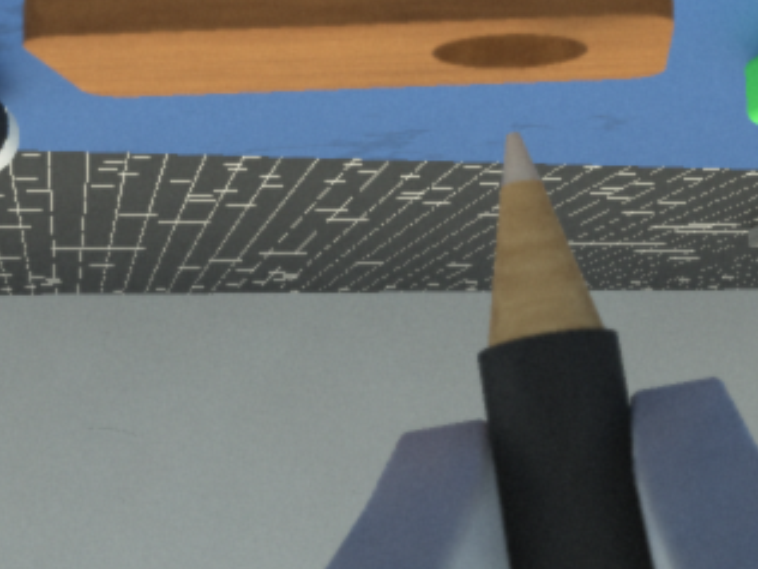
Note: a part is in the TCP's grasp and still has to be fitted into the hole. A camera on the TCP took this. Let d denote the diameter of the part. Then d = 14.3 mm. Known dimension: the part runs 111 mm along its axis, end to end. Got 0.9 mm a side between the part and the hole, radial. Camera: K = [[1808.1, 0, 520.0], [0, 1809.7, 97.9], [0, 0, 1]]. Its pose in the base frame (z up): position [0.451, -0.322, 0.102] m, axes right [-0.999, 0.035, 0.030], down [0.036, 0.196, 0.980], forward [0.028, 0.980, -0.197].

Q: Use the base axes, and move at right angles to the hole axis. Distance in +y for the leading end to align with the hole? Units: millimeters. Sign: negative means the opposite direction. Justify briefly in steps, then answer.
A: Move right ≈ -0.1 mm, along [-1.00, 0.03, 0.00]
Move away from the camera ≈ -2.1 mm, along [0.03, 1.00, 0.00]
y: -0.1 × 0.03 + -2.1 × 1.0 = -2.1 mm
Answer: -2.1

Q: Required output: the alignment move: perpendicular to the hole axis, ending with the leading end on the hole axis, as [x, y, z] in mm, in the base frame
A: [0.0, -2.1, 0.0]

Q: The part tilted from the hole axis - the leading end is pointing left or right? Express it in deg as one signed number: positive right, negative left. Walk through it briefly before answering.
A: Leading end at (512,134)
30 mm back along its center line: (559,420)
If it were straight, that would be at (521,426)
The difference has a component of 38.1 px right
At about 9.98 px/mm, that's 38.1 / 9.98 = 3.8 mm
Its rear end leans asin(3.8 / 30) = 7° that way, so its leading end points left
Answer: -7

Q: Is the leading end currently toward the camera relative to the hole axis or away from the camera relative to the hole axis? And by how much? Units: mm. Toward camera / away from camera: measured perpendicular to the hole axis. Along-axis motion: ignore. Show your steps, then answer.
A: Leading end at (512,134), hole at (509,52)
Gap along the axis ≈ 8.4 mm
Pushed straight in, it lands at (510,56)
Its miss has a component of 4.3 px away from the camera
Scale that way ≈ 2.11 px/mm
Offset = 4.3 / 2.11 = 2.0 mm
Answer: Away, 2.0 mm

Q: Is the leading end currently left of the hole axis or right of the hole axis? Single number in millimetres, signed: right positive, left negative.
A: +0.1

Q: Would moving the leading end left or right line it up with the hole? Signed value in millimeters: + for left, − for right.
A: +0.1

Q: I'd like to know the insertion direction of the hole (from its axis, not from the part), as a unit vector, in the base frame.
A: [0.00, 0.00, -1.00]

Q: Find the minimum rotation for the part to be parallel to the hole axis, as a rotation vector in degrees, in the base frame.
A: [-6, 8, 0]

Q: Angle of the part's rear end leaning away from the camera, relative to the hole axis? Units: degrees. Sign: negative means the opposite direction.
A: -6

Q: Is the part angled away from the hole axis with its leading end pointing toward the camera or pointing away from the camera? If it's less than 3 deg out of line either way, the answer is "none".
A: Away

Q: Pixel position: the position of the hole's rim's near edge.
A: (509,34)

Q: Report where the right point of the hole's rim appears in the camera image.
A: (587,49)

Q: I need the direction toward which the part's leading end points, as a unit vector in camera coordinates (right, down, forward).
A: [-0.16, -0.94, 0.30]

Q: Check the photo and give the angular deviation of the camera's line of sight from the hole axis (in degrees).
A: 77 deg

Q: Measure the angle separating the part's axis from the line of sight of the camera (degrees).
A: 74 deg

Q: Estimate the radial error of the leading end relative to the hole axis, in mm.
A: 2.1 mm
